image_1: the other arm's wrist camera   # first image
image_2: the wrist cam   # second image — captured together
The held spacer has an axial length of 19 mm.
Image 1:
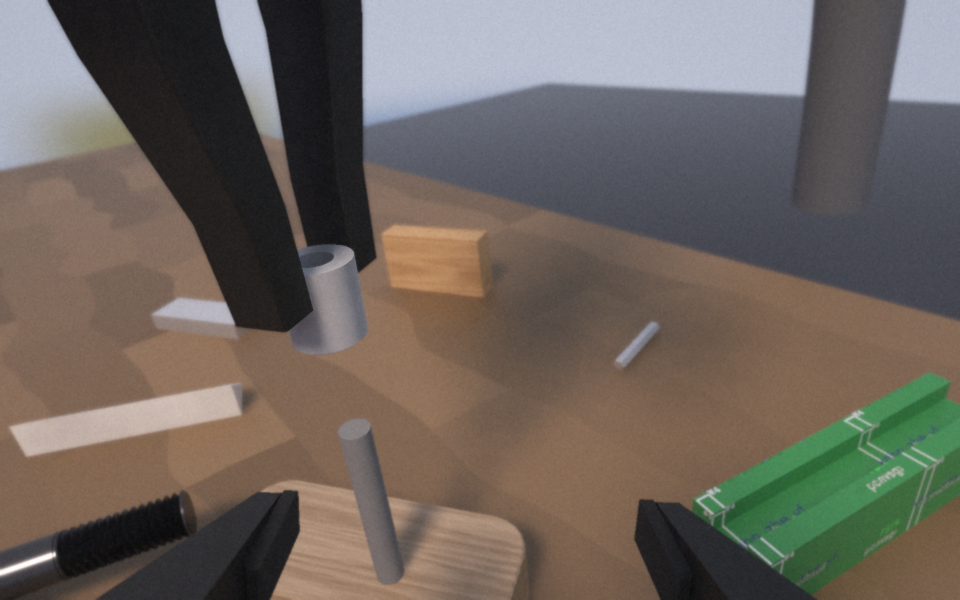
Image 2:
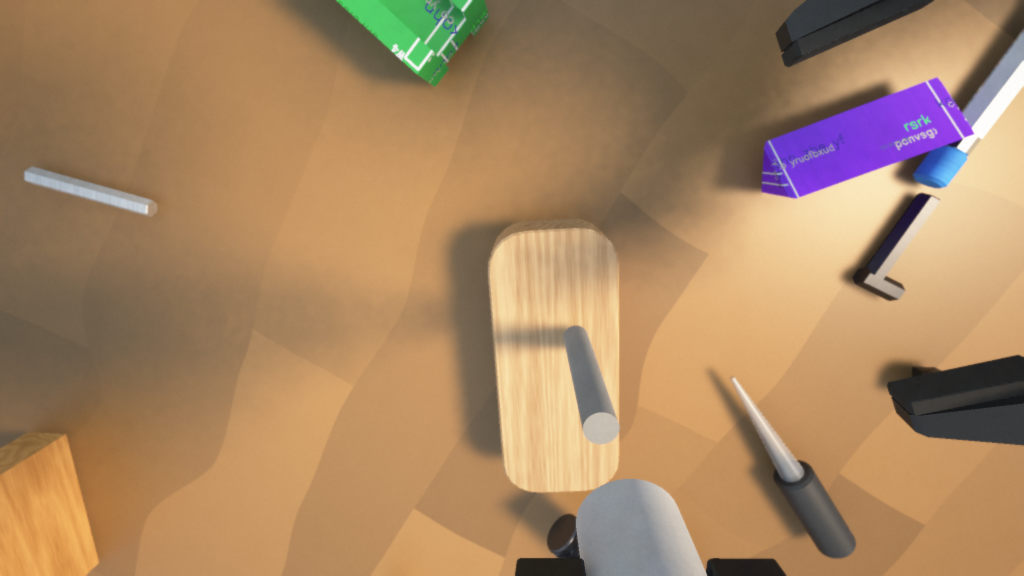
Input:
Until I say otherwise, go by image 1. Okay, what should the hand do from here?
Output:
It's lined up and straight, so guide it straight on.
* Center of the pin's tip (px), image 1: (354, 428)
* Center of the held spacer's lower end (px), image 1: (330, 335)
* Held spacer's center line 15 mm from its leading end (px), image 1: (317, 274)
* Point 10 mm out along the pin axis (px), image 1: (346, 395)
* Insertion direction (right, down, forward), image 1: [0.10, 0.88, 0.46]
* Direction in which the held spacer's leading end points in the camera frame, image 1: [0.08, 0.89, 0.46]
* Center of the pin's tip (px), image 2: (601, 428)
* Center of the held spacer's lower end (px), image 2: (627, 521)
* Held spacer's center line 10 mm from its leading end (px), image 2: (641, 573)
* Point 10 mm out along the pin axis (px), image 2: (609, 457)
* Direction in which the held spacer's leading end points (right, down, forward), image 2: [0.03, -0.26, 0.96]
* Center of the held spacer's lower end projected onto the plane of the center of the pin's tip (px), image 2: (601, 428)
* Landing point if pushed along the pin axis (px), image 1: (354, 429)
